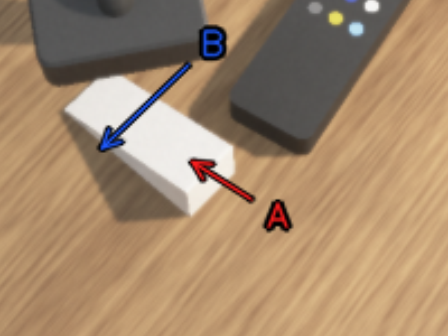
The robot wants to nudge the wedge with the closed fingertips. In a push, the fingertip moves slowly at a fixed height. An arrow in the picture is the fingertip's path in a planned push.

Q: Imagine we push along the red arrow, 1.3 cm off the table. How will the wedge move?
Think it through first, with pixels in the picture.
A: The push goes from [251, 199] to [192, 162].
In the picture, it goes mostly left.
The center of mass is at [164, 147].
The push's line passes through the center of mass.
Pushing left, through the center of mass, slides it with almost no turn.
Answer: It slides along with almost no turn.
